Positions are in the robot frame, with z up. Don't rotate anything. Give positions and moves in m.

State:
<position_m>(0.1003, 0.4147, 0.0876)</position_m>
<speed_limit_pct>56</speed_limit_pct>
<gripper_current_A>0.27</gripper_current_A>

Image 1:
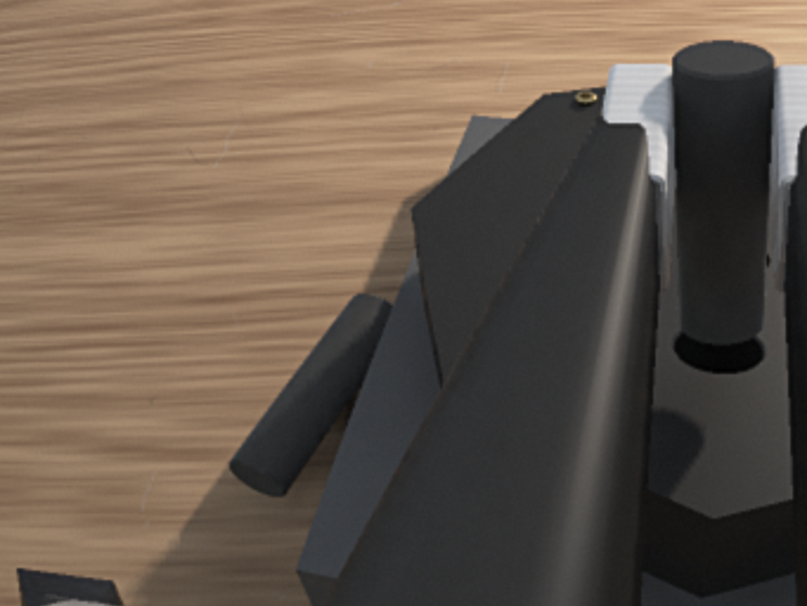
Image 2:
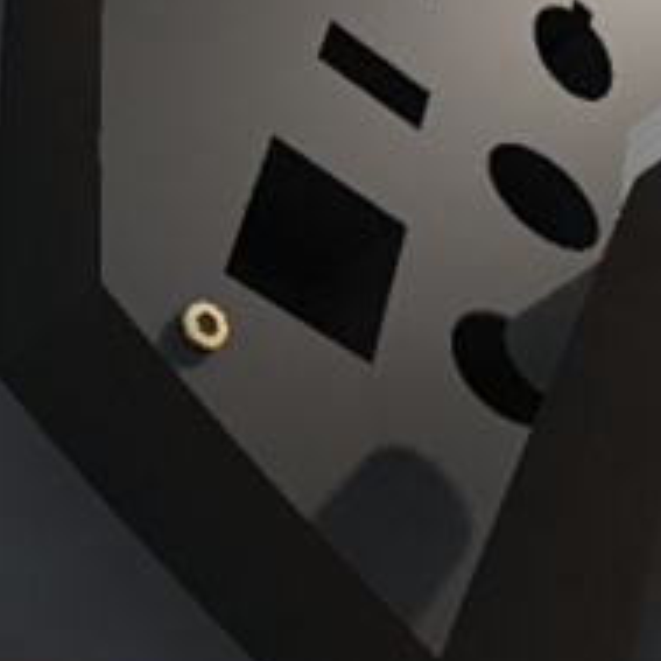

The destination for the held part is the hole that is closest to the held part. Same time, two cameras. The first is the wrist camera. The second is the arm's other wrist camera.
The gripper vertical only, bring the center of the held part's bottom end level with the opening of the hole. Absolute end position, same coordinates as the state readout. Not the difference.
(0.1003, 0.4147, 0.0793)

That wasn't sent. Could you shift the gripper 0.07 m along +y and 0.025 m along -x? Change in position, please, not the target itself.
(-0.0250, 0.0700, 0.0000)

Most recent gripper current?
0.27 A
